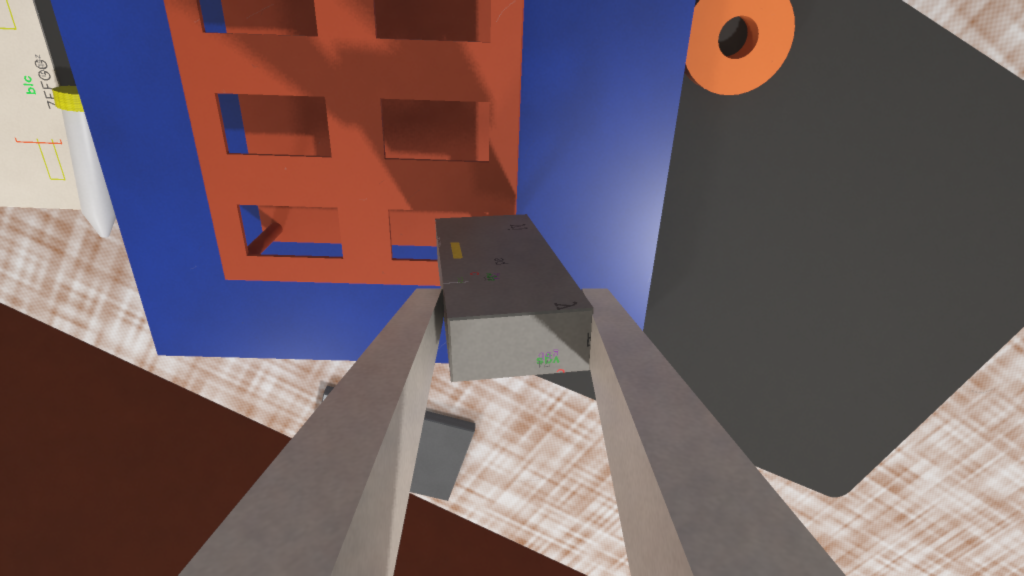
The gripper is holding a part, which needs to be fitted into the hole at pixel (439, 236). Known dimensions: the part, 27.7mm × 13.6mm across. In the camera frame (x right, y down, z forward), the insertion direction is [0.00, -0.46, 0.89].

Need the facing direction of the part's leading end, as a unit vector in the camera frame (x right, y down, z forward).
[-0.16, -0.37, 0.92]

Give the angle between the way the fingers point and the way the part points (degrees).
9

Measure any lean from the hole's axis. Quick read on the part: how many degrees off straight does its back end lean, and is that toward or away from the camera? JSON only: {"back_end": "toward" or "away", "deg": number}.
{"back_end": "toward", "deg": 7}

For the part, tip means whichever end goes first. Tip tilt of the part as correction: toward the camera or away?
As correction, the tip should be tilted 7° toward the camera.

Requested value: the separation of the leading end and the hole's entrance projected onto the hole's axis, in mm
10.3

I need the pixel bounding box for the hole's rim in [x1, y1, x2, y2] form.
[388, 209, 488, 263]

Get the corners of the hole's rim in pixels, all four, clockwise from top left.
(388, 209), (488, 212), (487, 263), (391, 260)

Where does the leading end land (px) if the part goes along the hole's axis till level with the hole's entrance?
(483, 225)

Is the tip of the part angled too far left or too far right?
Too far left

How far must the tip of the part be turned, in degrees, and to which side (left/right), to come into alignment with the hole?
8 degrees, right

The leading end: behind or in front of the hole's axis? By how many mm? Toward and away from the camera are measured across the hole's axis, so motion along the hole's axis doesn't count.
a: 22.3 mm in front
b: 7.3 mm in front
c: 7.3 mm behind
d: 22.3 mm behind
b

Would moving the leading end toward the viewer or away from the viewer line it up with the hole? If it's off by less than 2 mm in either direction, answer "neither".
away

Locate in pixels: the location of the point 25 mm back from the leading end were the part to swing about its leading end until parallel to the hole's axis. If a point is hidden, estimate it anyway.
(477, 273)

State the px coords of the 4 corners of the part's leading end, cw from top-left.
(436, 219), (525, 215), (525, 255), (438, 259)

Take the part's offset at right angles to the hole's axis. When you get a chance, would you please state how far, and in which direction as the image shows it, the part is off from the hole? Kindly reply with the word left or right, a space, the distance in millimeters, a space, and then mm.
right 13.2 mm

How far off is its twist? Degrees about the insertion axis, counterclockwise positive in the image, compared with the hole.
+2

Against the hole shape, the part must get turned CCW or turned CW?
CW
